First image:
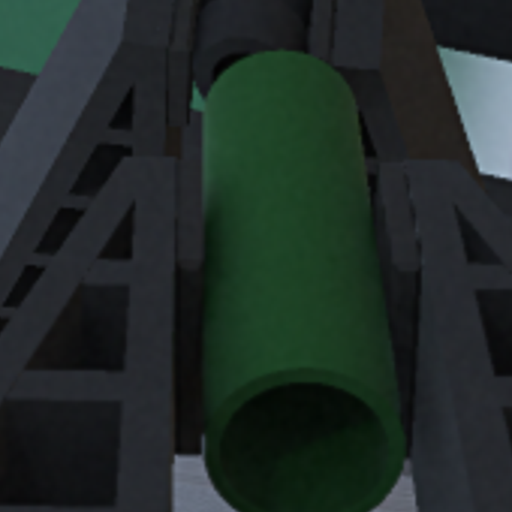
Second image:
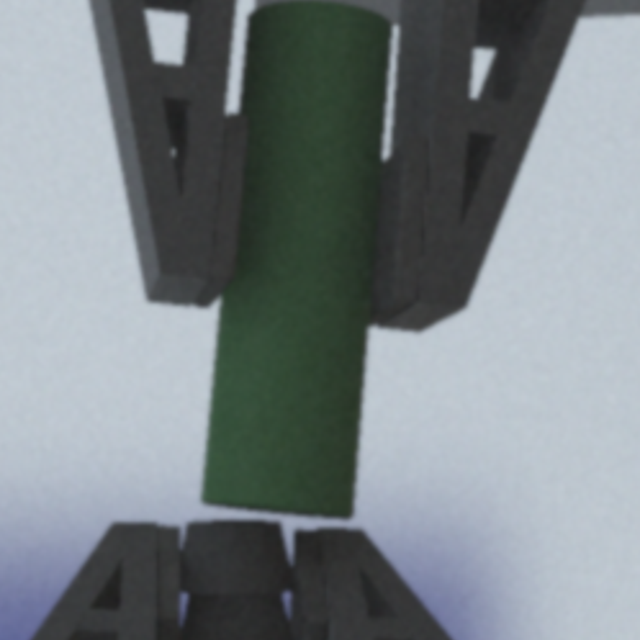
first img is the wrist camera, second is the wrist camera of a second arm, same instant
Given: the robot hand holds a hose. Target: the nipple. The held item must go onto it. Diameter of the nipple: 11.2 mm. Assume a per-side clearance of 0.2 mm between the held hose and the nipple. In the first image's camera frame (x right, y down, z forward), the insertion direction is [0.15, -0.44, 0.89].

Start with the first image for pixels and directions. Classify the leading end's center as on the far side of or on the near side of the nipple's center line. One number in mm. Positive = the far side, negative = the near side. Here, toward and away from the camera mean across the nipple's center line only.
+3
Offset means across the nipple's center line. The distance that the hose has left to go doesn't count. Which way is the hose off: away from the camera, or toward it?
away
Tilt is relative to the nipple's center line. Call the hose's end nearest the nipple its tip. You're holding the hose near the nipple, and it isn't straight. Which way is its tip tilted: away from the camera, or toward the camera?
away
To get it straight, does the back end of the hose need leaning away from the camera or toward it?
Away from the camera
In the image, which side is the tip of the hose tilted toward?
Left
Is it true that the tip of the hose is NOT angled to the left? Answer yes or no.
no
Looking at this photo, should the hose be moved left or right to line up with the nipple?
It should be moved left.
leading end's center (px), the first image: (279, 117)
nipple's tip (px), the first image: (242, 78)
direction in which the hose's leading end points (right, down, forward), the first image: [0.03, -0.38, 0.92]
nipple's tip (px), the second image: (233, 522)
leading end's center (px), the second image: (276, 512)
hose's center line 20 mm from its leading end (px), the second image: (295, 295)
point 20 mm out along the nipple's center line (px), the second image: (229, 306)
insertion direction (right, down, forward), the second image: [0.01, 0.99, -0.10]
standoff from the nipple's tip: 1 mm
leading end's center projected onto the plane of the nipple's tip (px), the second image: (276, 523)
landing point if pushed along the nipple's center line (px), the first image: (280, 111)
